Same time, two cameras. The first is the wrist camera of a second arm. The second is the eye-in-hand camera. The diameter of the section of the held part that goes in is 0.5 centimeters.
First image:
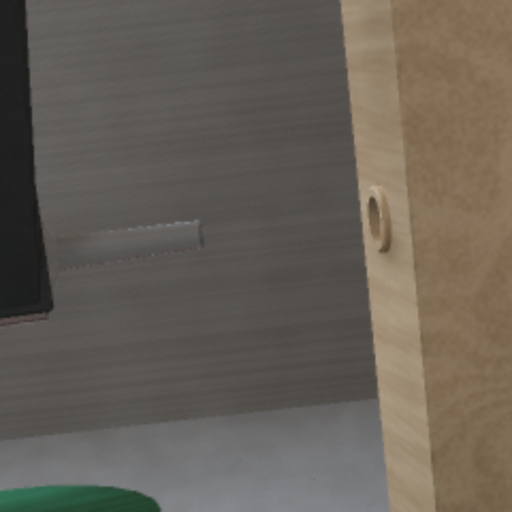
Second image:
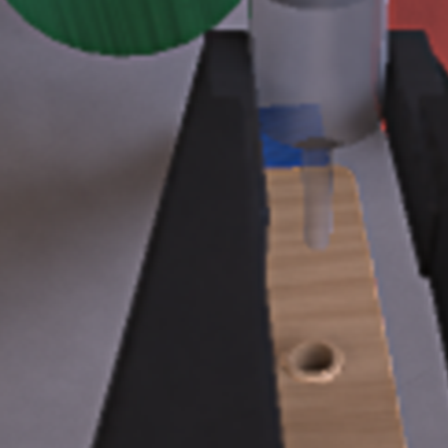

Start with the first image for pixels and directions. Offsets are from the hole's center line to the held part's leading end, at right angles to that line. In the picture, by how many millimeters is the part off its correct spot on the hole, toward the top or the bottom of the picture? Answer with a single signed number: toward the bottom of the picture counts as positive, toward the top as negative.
-1.5 mm
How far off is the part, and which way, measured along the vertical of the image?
1.5 mm toward the top
